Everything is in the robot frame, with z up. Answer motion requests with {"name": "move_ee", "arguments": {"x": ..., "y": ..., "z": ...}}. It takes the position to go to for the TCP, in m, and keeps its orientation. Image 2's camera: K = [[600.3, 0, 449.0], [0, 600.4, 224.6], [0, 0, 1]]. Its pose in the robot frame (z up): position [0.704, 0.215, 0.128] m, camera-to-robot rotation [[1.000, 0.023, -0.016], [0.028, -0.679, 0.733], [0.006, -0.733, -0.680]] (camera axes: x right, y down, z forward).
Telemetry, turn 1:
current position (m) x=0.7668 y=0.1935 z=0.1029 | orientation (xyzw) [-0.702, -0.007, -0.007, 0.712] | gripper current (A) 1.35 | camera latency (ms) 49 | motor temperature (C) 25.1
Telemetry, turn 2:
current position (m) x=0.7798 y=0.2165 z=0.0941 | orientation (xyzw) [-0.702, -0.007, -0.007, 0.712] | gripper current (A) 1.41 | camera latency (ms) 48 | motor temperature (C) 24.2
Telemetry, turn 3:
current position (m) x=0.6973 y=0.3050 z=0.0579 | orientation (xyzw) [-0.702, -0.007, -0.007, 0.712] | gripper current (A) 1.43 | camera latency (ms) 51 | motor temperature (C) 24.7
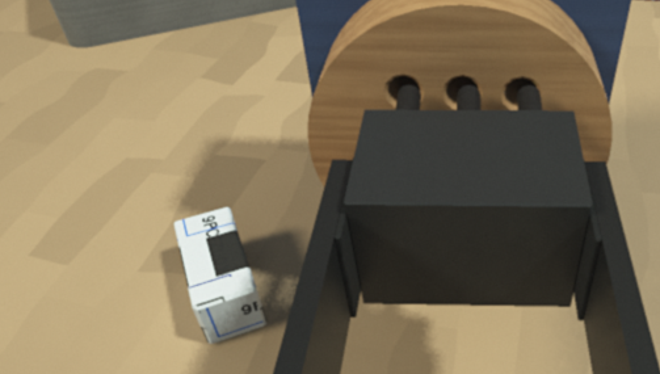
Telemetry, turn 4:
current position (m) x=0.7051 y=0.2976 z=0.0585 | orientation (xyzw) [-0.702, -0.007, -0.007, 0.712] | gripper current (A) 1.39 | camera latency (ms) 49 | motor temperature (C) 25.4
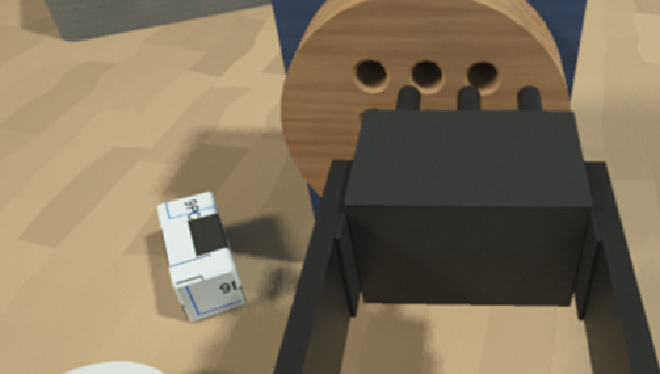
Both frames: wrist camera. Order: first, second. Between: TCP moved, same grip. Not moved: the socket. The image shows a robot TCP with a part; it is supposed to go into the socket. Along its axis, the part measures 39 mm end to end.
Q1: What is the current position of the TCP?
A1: x=0.7051 y=0.2976 z=0.0585
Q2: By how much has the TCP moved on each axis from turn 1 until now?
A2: x=-0.0617 y=0.1041 z=-0.0444
